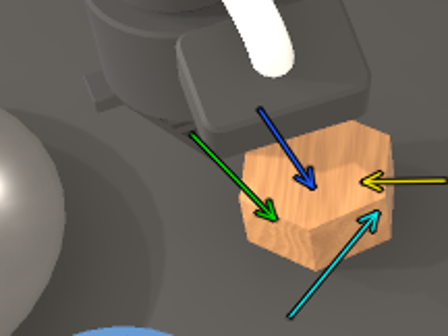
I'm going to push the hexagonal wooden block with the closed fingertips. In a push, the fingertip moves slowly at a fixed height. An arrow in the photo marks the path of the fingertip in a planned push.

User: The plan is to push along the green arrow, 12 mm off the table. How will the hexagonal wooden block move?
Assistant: It slides, and turns counterclockwise by about 30° (seen from above).
